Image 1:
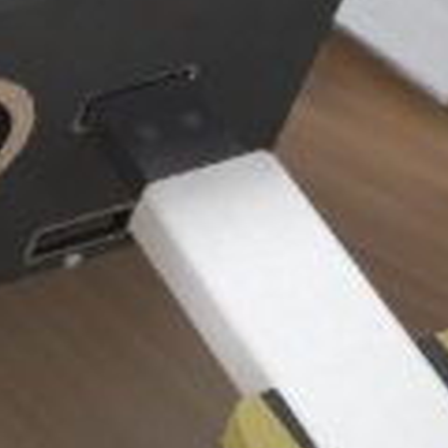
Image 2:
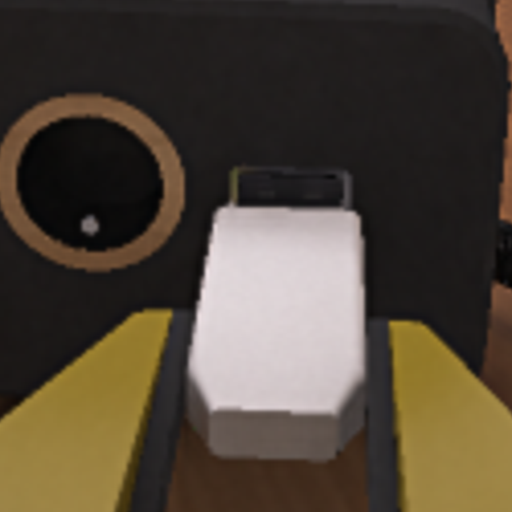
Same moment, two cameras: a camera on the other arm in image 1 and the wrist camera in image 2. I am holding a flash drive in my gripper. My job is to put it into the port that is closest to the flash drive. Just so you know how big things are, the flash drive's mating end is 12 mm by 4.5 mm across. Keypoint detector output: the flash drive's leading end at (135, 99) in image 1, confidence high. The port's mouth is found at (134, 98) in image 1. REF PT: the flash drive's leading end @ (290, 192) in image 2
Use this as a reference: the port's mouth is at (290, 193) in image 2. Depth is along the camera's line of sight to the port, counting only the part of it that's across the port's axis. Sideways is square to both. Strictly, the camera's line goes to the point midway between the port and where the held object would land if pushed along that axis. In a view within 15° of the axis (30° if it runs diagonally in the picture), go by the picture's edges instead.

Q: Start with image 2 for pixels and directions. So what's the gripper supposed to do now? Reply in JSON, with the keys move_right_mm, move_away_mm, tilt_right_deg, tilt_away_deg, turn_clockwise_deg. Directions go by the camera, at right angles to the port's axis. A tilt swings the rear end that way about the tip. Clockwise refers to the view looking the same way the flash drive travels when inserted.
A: {"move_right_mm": 0.0, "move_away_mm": 0.1, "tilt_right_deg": 0, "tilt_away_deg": 0, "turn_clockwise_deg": 0}
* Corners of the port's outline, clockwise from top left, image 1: (89, 98), (190, 69), (178, 99), (77, 128)
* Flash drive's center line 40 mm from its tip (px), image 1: (359, 415)
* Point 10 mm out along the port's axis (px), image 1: (185, 171)
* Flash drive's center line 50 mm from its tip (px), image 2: (274, 423)
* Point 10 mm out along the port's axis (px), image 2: (287, 228)
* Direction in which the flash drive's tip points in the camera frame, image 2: [0.03, -0.32, 0.95]
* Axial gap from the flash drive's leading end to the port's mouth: 0.2 mm
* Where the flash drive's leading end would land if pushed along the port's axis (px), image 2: (290, 192)
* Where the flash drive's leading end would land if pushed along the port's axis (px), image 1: (134, 97)
